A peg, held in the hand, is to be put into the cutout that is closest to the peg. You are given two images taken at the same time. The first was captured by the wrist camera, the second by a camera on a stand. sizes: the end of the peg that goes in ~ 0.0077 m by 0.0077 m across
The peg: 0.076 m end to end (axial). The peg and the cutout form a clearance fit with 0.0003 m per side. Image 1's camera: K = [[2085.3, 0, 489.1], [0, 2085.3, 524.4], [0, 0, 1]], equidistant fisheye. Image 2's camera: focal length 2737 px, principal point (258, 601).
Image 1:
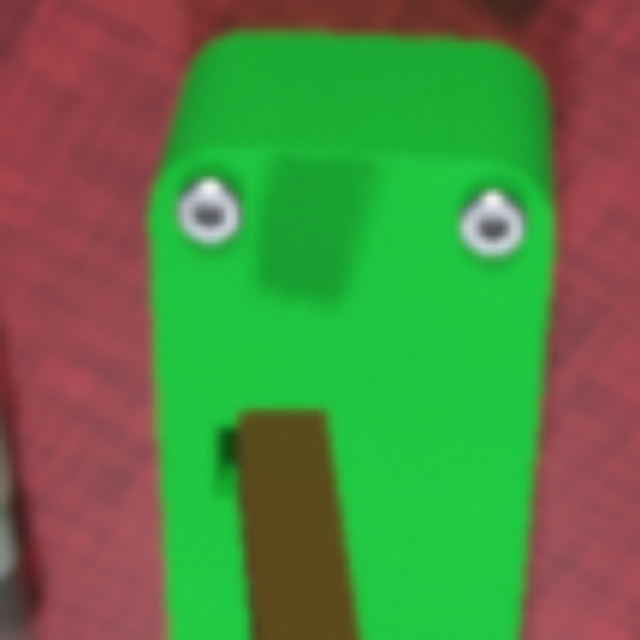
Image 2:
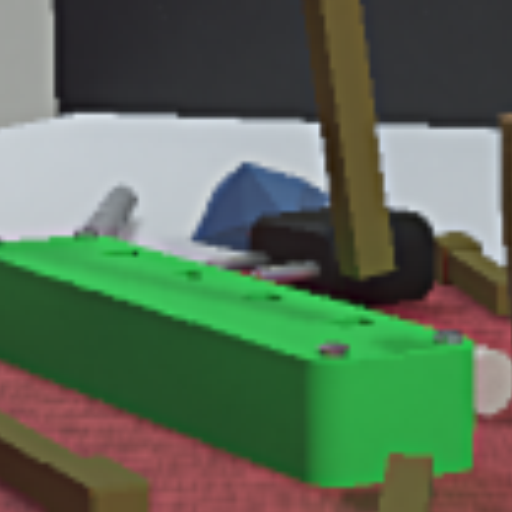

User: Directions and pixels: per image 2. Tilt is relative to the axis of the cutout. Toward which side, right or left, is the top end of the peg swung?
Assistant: left
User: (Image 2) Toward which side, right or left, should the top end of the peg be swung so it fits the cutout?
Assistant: right
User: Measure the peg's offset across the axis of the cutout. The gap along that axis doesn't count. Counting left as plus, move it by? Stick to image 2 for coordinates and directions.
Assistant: 3.2 mm
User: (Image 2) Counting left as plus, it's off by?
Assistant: -3.2 mm
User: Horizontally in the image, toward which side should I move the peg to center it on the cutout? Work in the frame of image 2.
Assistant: The left.
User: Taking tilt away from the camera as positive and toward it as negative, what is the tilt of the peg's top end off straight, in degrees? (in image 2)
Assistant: -4°
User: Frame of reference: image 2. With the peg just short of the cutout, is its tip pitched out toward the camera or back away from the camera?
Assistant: Back away from the camera
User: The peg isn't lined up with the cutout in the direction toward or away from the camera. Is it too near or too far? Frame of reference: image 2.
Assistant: Too near
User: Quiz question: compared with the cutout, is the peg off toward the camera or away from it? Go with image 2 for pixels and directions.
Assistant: Toward it
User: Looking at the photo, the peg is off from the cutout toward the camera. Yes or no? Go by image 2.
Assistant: Yes
